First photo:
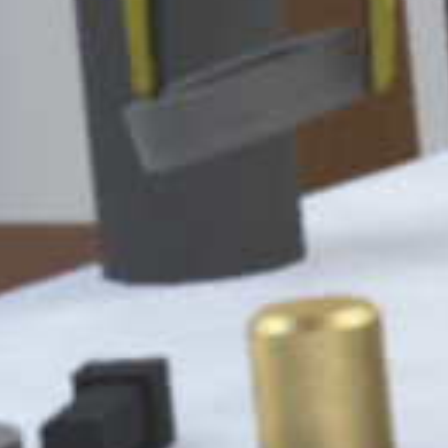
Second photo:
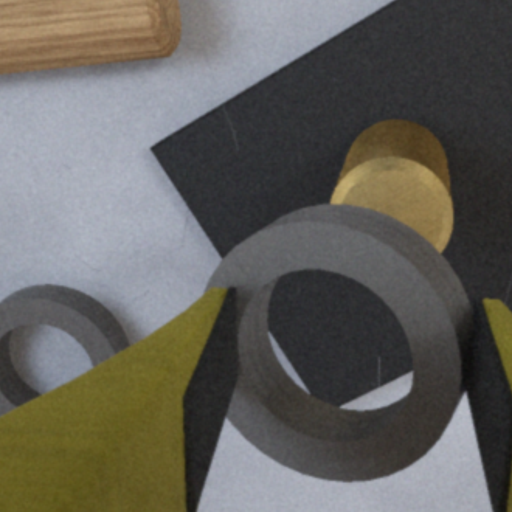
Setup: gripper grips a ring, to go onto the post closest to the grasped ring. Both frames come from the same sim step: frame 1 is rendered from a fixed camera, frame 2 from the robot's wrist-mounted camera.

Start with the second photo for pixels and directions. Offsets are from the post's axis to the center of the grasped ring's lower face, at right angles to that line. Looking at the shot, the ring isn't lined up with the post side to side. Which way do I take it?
Right

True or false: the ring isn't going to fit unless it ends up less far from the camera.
True

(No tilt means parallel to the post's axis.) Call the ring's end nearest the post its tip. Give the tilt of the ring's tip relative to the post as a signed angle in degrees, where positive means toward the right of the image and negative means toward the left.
+15°

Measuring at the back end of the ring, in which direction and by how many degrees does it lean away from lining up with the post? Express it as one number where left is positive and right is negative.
+15°

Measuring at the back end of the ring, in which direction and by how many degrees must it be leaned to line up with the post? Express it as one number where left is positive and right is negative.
-15°
